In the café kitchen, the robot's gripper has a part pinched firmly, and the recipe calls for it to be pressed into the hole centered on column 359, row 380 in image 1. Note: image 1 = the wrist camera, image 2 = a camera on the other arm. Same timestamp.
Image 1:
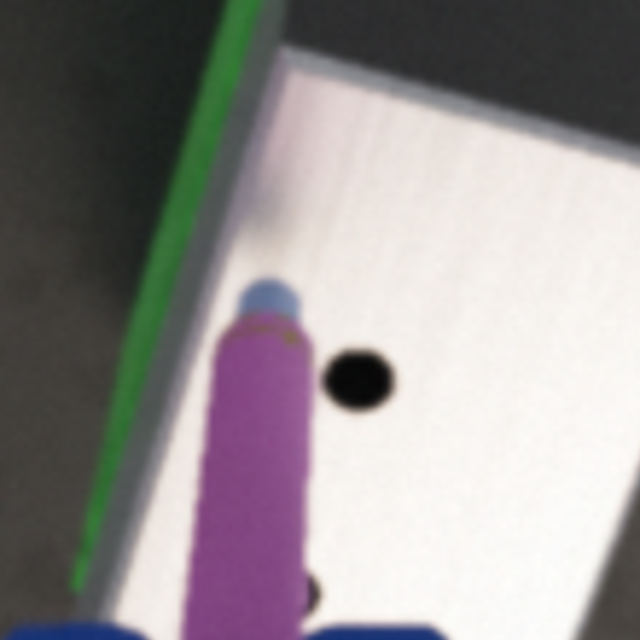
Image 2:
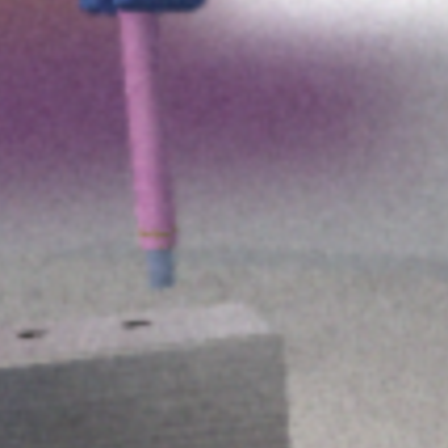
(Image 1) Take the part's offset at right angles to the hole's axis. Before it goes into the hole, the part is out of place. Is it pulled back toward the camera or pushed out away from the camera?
Pulled back

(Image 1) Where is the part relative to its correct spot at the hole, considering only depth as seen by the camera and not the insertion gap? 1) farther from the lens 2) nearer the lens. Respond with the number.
2

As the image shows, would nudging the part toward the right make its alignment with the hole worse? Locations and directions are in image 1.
No

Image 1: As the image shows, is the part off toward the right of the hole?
No
